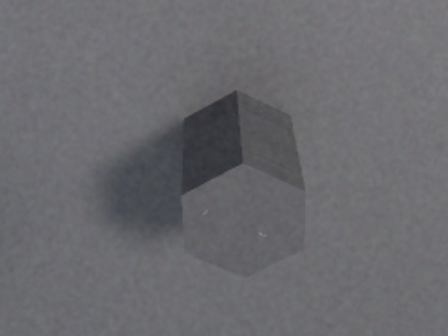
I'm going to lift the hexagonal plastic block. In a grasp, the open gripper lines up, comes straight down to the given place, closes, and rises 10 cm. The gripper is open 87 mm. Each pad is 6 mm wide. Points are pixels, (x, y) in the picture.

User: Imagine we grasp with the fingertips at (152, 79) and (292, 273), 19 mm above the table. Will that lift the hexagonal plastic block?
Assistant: Yes
